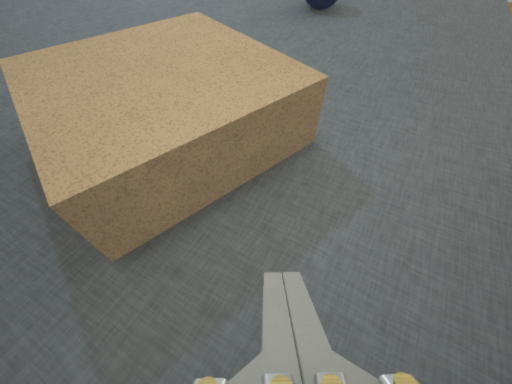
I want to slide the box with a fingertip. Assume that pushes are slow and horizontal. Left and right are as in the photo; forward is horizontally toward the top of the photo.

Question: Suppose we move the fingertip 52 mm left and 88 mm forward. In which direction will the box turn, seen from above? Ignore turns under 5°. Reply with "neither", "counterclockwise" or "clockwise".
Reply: neither

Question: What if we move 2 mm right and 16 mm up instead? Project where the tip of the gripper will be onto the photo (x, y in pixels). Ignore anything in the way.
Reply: [290, 270]
